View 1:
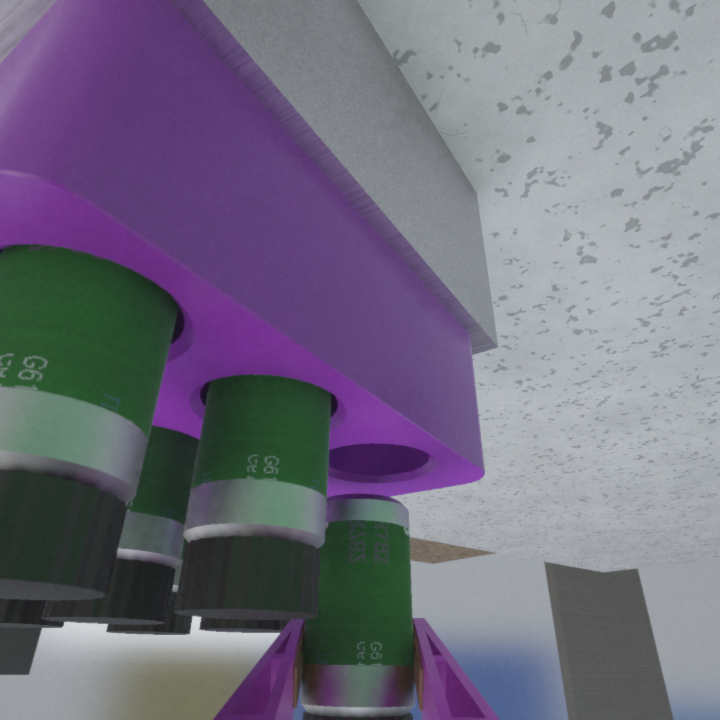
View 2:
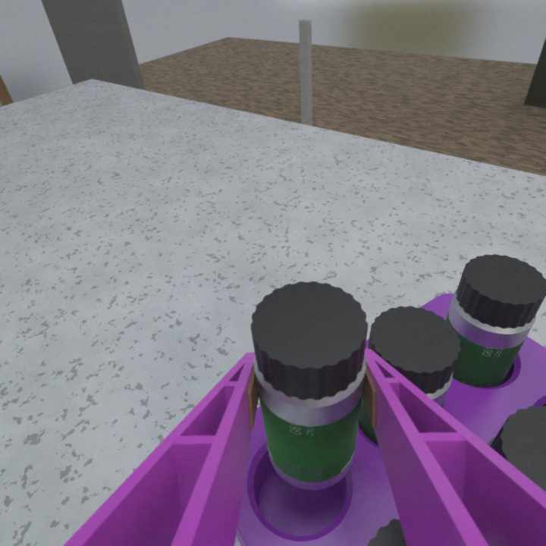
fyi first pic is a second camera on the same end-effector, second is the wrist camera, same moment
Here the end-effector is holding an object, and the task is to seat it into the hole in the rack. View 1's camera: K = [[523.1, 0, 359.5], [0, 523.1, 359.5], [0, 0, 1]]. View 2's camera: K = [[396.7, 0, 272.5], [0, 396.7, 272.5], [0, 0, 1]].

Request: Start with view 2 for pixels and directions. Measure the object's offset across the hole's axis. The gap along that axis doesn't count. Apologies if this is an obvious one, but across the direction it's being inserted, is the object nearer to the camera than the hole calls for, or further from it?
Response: further
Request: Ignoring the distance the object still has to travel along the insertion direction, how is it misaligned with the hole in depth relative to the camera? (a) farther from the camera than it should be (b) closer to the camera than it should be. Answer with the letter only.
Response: a
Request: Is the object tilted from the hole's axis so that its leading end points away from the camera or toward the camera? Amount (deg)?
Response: 0°
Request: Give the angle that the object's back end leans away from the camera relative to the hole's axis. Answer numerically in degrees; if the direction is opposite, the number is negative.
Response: 0
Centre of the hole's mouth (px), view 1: (375, 465)
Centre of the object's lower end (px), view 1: (360, 504)
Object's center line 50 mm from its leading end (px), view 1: (357, 706)
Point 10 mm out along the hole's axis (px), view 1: (375, 499)
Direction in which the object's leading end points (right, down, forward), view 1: [0.01, -0.87, 0.50]
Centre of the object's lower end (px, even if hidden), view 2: (310, 447)
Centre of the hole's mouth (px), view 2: (299, 480)
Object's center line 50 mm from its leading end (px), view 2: (309, 355)
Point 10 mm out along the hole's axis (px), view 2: (298, 467)
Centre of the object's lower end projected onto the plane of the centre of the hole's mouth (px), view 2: (311, 460)
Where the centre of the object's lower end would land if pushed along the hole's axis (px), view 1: (360, 472)
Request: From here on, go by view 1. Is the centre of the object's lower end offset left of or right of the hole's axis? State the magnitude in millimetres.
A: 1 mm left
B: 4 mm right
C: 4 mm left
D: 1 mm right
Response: C
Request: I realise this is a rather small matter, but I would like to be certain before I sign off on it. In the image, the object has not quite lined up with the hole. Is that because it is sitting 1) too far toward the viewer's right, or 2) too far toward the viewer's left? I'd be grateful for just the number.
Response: 2
